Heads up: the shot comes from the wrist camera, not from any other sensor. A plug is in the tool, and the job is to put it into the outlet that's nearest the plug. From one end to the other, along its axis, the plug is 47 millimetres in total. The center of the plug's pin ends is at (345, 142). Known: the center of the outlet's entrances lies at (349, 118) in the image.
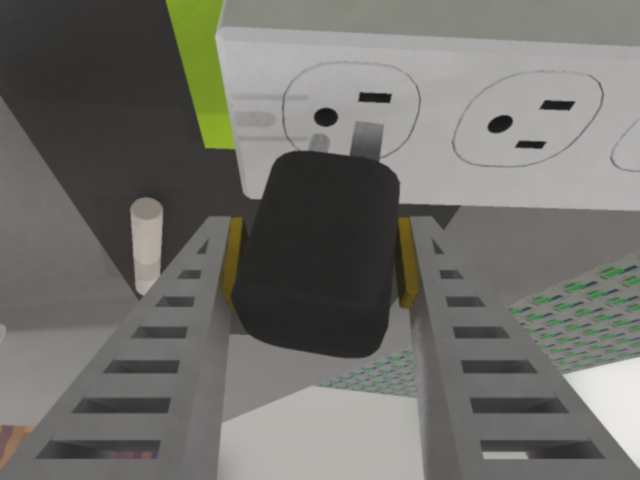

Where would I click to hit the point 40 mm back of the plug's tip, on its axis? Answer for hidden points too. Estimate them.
(314, 295)
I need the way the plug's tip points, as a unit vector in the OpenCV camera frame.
[0.17, -0.83, 0.53]
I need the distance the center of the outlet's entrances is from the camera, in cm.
10.3 cm
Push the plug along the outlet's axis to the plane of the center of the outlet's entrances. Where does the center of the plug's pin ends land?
(344, 120)
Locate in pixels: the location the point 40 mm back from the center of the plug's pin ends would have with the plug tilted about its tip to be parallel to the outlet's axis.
(352, 299)
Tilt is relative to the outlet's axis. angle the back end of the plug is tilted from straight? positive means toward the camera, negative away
+2°
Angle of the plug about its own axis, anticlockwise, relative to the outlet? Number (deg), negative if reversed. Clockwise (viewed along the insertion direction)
3
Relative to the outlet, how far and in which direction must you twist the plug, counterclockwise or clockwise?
Twist it 3° clockwise.
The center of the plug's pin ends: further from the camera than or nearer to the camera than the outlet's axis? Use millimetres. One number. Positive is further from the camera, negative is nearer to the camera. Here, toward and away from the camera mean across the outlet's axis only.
0.4
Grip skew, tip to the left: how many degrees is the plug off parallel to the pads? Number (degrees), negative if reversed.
-10
